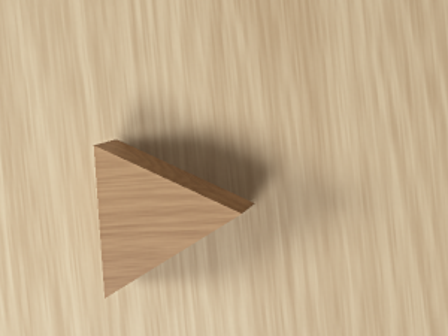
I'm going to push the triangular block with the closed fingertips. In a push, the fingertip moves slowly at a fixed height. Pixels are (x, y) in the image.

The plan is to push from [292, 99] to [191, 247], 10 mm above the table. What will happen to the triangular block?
It slides, and turns clockwise by about 50° (seen from above).
